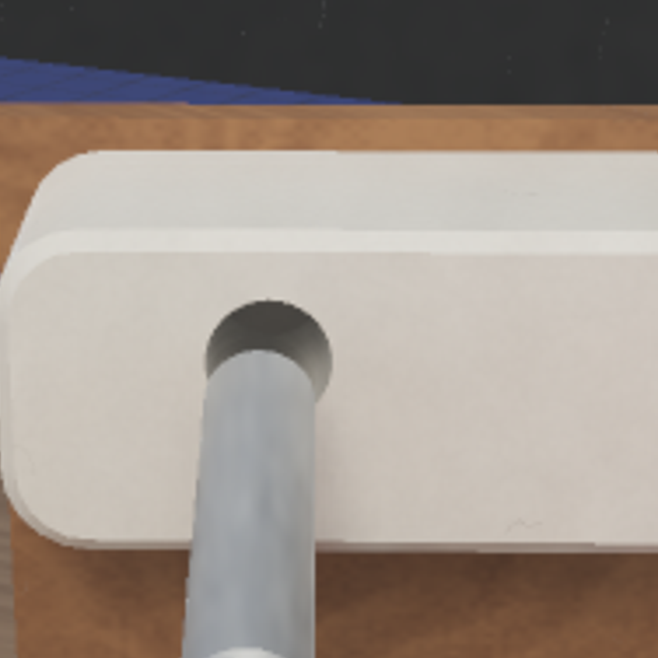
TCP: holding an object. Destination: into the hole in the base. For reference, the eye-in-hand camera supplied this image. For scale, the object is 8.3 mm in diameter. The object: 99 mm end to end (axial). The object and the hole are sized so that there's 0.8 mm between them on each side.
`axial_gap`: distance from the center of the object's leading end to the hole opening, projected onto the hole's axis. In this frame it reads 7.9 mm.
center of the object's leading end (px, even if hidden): (259, 397)
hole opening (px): (268, 363)
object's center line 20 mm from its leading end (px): (254, 523)
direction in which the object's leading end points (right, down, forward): [0.03, -0.59, 0.81]
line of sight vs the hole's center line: 17.1°
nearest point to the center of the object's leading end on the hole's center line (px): (267, 395)
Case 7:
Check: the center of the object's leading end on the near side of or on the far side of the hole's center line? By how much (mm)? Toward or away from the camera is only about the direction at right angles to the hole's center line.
far side, 0.2 mm
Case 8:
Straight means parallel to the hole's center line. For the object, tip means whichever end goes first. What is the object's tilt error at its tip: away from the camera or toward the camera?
The tip is off by 7.0° toward the camera.
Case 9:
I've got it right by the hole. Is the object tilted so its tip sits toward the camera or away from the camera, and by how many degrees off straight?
Tip toward the camera, 7.0°
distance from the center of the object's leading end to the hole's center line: 0.6 mm
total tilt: 7.0°
